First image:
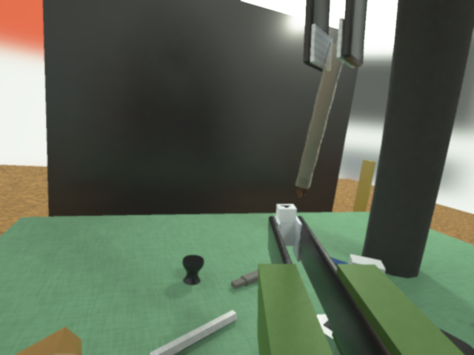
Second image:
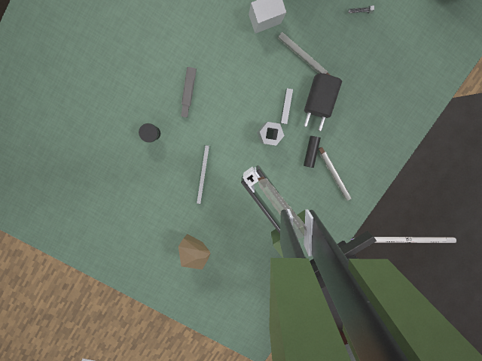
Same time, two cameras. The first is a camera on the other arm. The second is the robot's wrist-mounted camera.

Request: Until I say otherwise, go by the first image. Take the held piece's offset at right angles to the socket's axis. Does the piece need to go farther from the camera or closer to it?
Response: Farther from the camera, by 2.3 mm.
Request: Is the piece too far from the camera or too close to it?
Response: Too close to the camera, by 2.3 mm.
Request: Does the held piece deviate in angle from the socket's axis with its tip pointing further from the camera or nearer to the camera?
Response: Further
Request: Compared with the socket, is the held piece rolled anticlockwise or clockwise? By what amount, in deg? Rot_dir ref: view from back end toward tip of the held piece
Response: Unclear from this view: probably between 37° clockwise and 4° anticlockwise. A closer look or another angle would help.
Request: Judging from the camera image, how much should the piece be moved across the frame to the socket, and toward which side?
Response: 7.8 mm toward the left
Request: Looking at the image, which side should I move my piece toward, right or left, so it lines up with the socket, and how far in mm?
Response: Left, 7.8 mm
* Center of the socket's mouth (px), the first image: (286, 206)
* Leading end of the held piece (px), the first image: (300, 195)
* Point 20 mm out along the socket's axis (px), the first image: (287, 173)
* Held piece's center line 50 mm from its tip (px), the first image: (321, 110)
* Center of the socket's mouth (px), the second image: (251, 179)
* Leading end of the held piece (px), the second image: (260, 179)
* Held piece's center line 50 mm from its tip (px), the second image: (282, 208)
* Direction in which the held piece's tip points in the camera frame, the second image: [-0.22, -0.40, 0.89]
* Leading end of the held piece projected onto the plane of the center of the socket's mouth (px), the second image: (260, 177)
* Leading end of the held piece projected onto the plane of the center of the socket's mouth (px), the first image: (299, 208)
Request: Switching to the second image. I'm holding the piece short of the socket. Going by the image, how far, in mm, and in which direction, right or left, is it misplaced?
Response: 8.0 mm, right
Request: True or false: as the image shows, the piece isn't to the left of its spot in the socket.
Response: True
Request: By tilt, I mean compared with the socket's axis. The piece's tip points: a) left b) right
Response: a
